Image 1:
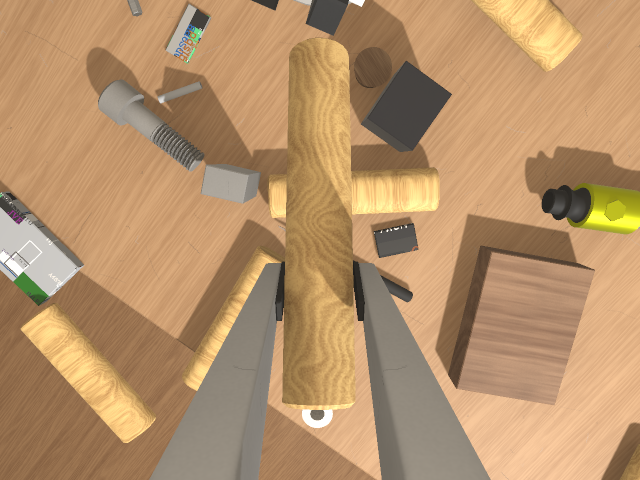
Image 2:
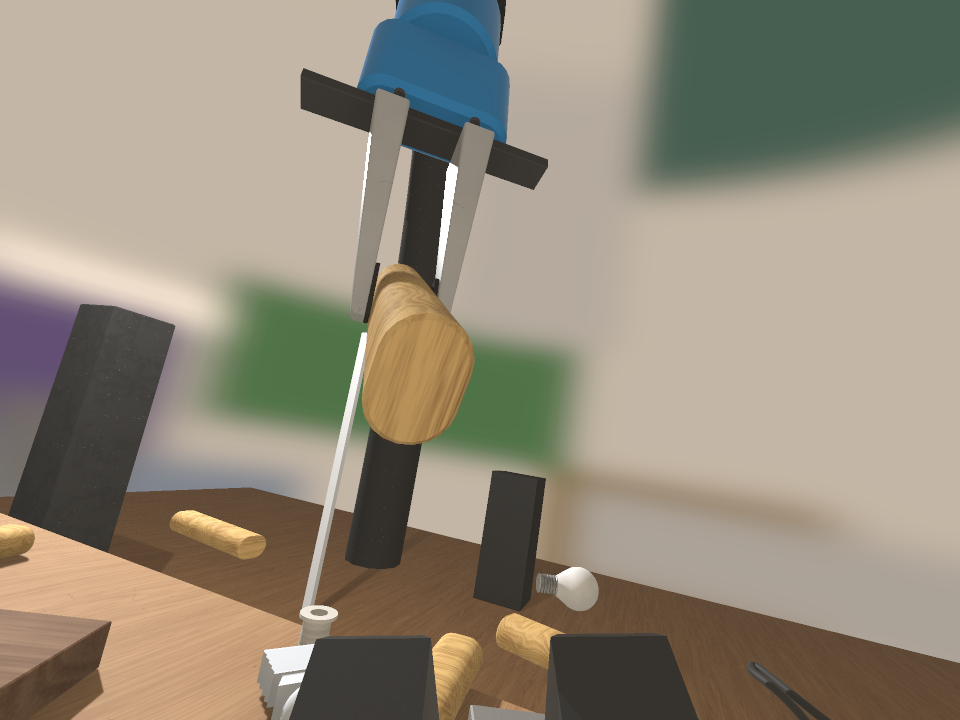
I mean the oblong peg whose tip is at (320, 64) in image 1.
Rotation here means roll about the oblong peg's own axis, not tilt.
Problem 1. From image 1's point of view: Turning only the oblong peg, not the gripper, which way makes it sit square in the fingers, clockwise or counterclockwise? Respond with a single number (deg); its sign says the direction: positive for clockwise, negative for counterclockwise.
4.8

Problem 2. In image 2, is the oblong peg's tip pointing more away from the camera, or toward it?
Toward
